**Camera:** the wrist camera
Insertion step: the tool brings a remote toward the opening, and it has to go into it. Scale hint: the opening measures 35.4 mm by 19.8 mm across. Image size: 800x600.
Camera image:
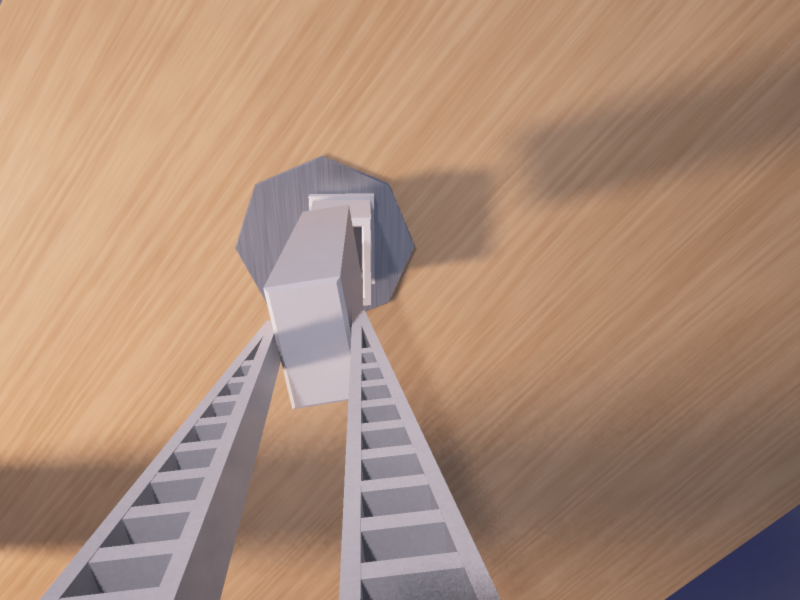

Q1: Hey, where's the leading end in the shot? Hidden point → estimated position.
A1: [333, 248]
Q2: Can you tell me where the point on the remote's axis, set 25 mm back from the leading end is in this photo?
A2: [330, 264]
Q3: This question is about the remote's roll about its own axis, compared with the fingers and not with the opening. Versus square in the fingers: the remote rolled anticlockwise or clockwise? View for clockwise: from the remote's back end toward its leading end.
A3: Anticlockwise
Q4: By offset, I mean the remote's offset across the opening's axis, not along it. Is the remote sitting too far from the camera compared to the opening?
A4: No
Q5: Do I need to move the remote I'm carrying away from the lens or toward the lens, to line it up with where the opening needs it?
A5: I need to move it away from the lens.
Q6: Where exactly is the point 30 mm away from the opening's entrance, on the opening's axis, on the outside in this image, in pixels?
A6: [339, 291]
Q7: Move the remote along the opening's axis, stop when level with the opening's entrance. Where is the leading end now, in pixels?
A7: [335, 233]
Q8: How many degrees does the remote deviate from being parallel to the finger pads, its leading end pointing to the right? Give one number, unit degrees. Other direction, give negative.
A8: 0.0
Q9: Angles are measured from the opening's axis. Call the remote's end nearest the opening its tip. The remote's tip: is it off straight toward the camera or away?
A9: Away, by 6.0°.
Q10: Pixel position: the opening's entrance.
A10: [341, 263]
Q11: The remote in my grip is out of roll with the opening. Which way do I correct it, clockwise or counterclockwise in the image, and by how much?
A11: Clockwise, by 8.4°.
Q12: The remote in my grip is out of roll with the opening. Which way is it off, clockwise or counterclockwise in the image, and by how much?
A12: Counterclockwise, by 8.4°.
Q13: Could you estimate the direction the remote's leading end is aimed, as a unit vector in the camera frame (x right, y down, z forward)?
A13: [-0.06, -0.34, 0.94]
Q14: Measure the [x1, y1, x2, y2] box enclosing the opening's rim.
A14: [317, 227, 363, 298]
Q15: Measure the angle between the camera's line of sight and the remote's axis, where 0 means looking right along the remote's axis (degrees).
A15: 14.8
